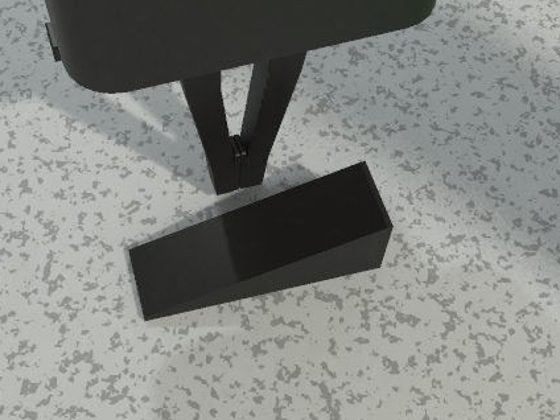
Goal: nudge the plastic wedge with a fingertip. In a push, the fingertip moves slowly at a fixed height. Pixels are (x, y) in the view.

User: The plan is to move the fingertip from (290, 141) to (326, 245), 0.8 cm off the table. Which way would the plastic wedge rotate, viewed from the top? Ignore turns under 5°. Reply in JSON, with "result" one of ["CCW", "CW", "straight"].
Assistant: {"result": "CW"}
